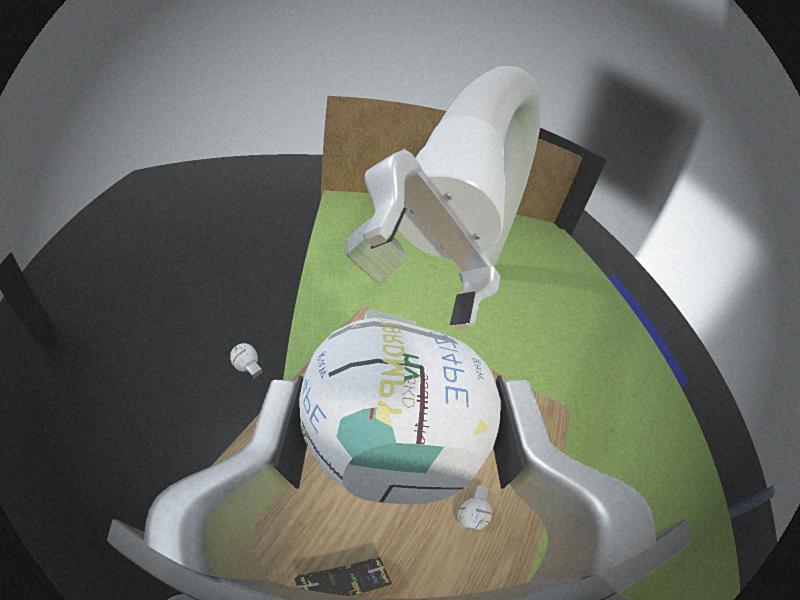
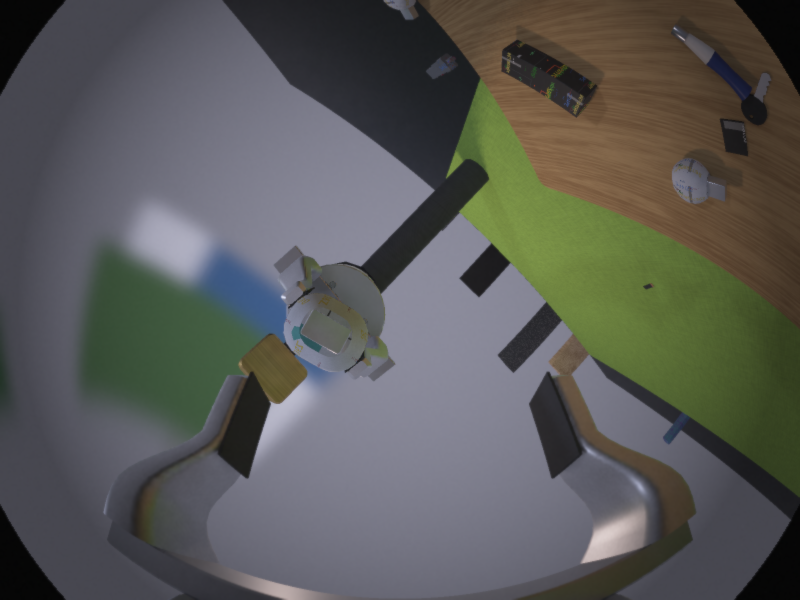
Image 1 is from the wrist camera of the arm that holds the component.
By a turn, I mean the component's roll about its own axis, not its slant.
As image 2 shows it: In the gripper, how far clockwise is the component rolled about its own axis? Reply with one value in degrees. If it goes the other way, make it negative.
-19
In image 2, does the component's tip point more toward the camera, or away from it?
Toward
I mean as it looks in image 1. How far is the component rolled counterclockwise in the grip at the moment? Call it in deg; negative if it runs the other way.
-19
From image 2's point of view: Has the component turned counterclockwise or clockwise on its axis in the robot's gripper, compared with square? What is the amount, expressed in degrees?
19° counterclockwise
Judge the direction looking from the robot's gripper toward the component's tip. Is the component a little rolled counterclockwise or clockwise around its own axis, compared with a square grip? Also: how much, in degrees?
19° clockwise
